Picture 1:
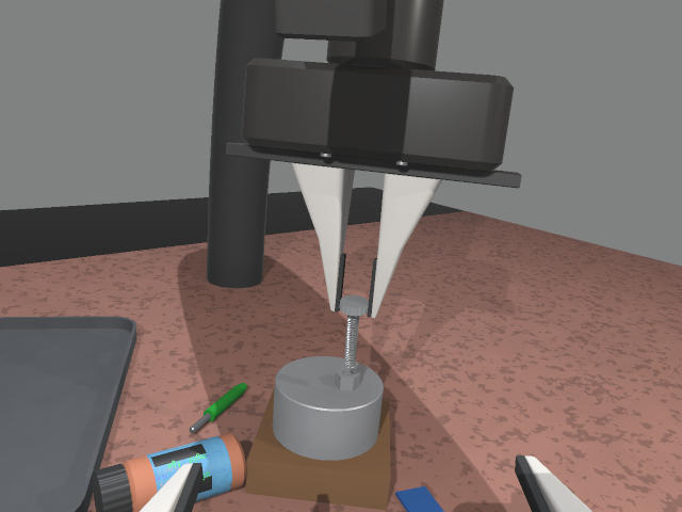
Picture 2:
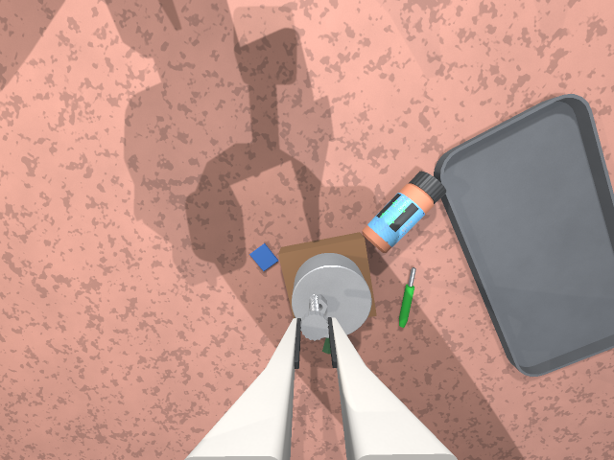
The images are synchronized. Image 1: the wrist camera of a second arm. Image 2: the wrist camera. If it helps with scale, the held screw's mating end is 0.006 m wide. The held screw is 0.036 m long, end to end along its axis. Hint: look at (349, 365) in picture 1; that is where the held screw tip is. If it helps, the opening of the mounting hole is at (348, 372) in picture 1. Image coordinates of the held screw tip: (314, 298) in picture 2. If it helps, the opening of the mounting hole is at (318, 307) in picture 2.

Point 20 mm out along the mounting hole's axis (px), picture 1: (351, 338)
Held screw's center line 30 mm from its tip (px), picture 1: (353, 313)
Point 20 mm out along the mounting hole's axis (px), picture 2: (319, 324)
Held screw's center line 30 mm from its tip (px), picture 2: (314, 321)
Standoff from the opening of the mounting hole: 11.2 mm
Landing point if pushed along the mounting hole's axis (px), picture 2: (313, 290)
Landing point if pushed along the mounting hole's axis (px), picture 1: (347, 384)
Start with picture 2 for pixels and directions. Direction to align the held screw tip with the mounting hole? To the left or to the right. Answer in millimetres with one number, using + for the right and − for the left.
+2.6
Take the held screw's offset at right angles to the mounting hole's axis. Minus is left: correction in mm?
2.6 mm
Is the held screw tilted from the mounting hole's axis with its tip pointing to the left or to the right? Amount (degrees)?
0 degrees
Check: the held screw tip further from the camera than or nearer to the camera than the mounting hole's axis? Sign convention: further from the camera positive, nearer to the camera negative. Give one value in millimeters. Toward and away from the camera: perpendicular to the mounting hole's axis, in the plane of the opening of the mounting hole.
-12.9
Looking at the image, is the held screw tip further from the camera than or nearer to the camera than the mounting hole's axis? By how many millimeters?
Nearer, 12.9 mm
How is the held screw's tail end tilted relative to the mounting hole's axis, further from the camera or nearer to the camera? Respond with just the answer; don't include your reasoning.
Nearer
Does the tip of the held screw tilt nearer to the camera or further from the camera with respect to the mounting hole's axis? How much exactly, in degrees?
Further, 6 degrees
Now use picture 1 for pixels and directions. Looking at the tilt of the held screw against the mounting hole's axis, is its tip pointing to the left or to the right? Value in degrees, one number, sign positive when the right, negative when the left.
+1
